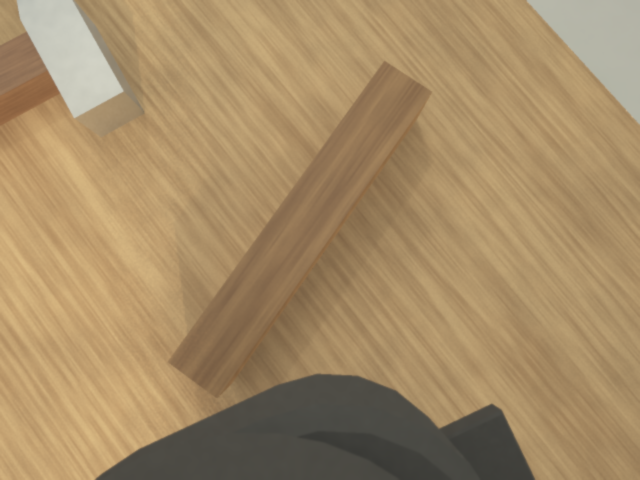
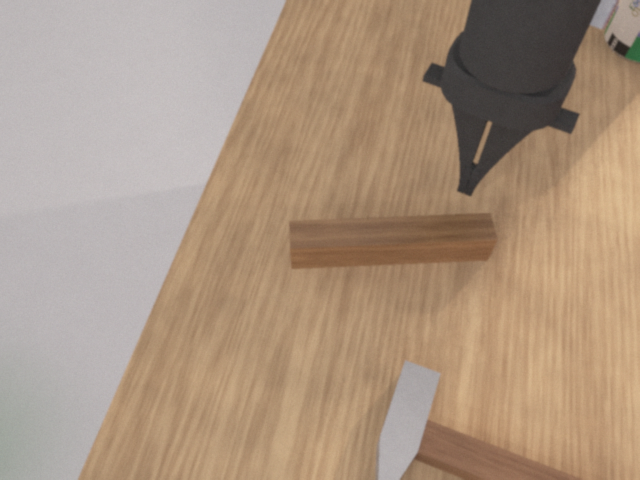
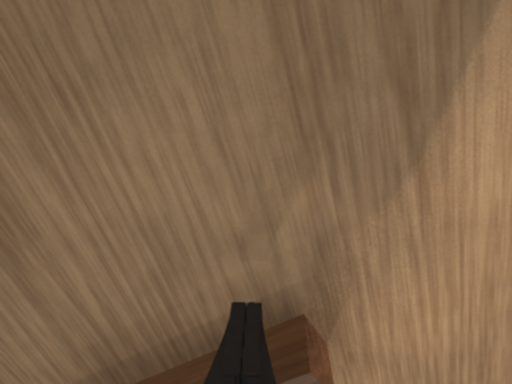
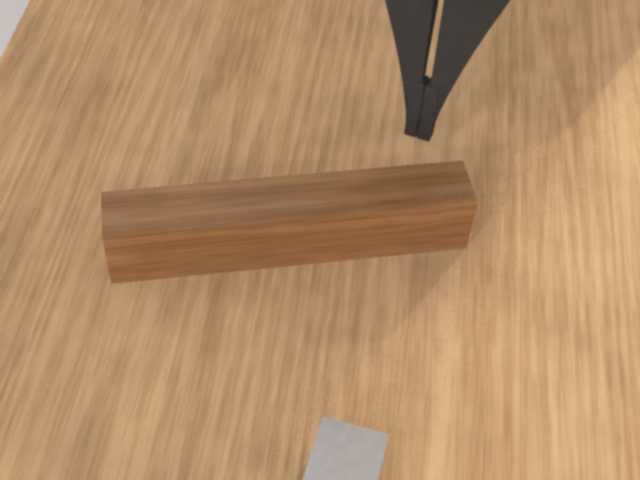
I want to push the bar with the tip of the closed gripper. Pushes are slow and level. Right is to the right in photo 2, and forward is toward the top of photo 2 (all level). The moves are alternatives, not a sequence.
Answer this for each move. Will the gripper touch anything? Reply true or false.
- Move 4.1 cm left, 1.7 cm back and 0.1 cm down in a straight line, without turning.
false
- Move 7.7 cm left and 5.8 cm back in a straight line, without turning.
true
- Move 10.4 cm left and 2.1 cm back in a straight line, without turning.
false
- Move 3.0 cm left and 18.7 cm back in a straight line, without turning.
true
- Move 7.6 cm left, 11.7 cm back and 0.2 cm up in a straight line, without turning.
true
